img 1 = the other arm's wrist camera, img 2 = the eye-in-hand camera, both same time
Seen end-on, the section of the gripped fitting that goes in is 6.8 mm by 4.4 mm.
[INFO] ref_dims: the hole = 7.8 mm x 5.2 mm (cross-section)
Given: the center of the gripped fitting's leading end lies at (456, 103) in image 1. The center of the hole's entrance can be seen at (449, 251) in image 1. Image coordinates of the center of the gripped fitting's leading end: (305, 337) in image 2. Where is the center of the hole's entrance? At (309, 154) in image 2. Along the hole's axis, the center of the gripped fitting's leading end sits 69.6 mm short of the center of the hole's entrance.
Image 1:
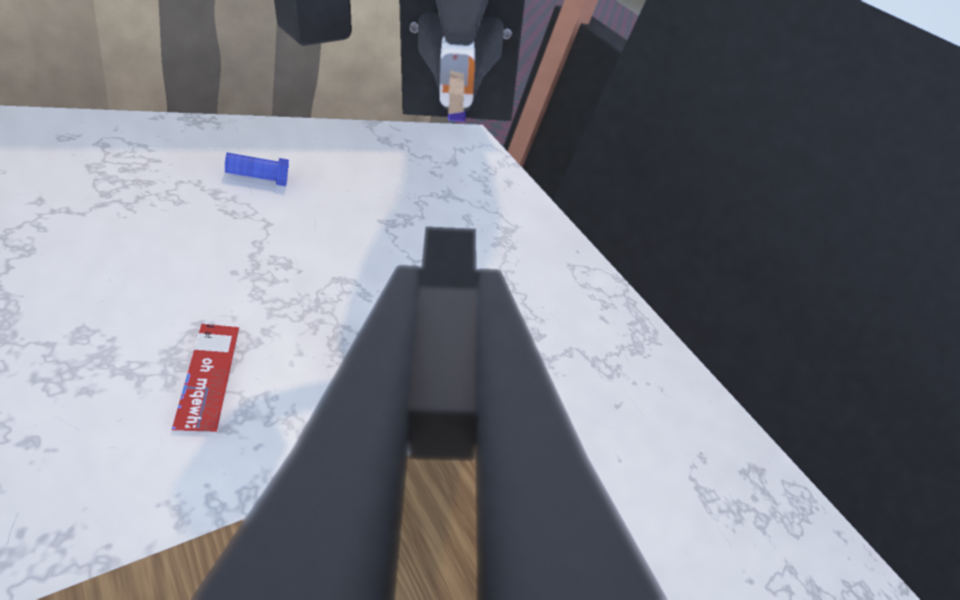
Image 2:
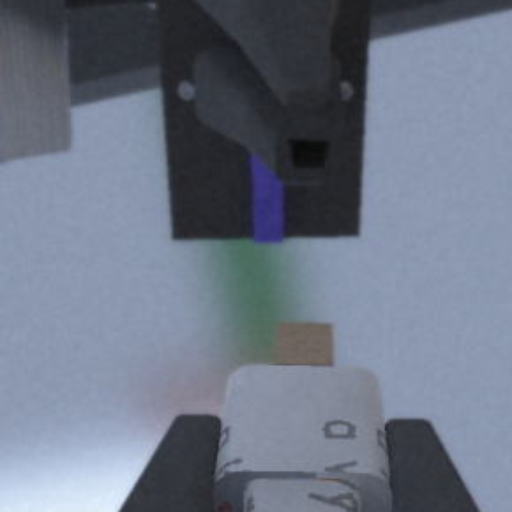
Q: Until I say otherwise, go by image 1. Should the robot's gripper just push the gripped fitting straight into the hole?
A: Yes. It's lined up and straight, so push it straight in.
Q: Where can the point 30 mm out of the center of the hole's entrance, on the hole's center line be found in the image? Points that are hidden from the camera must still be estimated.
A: (452, 174)
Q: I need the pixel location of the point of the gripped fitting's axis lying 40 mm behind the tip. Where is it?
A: (457, 54)
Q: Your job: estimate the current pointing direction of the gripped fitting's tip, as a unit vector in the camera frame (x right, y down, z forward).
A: [0.02, 0.68, -0.73]
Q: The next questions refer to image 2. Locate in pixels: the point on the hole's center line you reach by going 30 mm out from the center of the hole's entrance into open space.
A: (308, 216)
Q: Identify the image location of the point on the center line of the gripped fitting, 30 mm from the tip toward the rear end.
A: (302, 477)
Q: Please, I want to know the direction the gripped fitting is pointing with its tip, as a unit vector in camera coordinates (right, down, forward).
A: [-0.03, -0.60, 0.80]
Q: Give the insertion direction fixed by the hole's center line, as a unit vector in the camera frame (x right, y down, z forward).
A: [-0.03, -0.60, 0.80]
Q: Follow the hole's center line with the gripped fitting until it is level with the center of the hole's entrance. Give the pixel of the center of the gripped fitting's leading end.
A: (308, 155)
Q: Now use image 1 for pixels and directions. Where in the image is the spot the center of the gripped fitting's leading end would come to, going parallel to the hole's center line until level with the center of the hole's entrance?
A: (450, 250)
